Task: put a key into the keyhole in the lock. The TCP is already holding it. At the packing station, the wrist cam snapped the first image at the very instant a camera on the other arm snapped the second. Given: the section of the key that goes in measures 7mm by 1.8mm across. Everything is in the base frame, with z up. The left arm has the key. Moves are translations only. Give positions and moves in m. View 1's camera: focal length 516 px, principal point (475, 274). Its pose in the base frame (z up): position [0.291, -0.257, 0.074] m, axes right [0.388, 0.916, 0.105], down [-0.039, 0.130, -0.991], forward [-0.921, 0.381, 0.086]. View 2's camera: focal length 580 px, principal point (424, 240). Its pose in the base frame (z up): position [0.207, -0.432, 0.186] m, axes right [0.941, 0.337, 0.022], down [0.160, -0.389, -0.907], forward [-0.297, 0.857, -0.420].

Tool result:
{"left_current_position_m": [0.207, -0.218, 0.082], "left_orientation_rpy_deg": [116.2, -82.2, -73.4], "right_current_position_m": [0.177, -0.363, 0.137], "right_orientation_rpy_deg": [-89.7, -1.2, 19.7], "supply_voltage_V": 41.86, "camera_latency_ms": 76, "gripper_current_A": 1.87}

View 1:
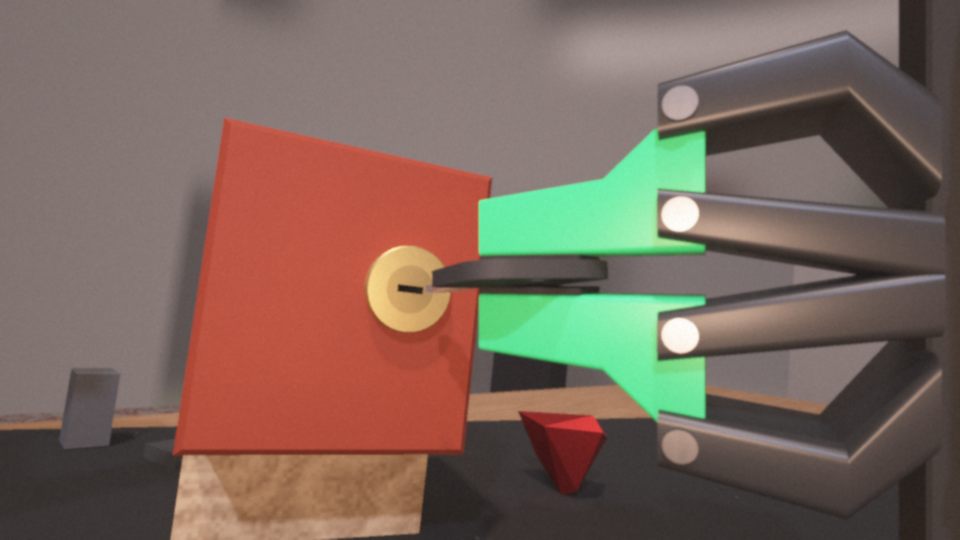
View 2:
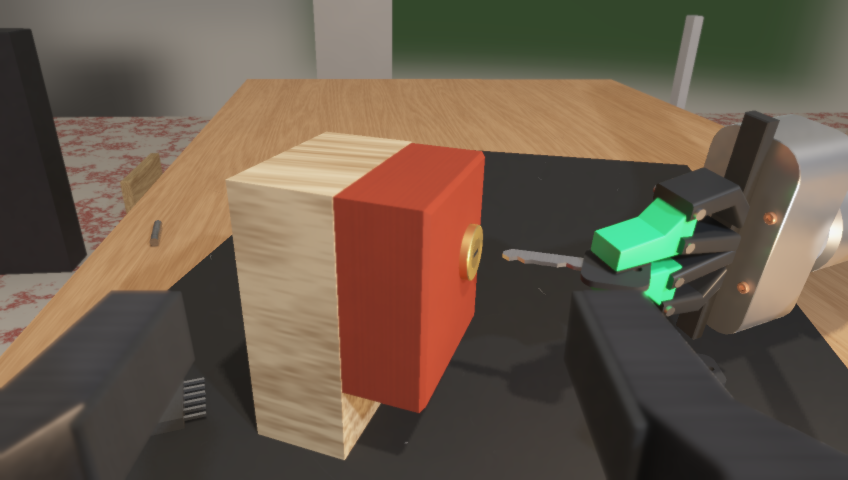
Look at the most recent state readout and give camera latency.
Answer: 76 ms
